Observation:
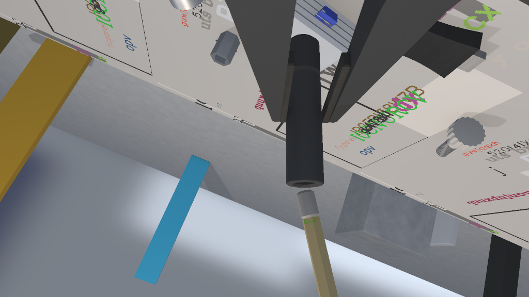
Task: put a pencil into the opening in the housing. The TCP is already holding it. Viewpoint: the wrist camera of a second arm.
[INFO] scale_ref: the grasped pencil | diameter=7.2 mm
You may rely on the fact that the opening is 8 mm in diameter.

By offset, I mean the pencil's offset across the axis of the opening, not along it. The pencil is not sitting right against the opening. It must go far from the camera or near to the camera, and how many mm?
Near to the camera, by 11 mm.
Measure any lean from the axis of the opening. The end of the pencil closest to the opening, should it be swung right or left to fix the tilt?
It should be swung right.
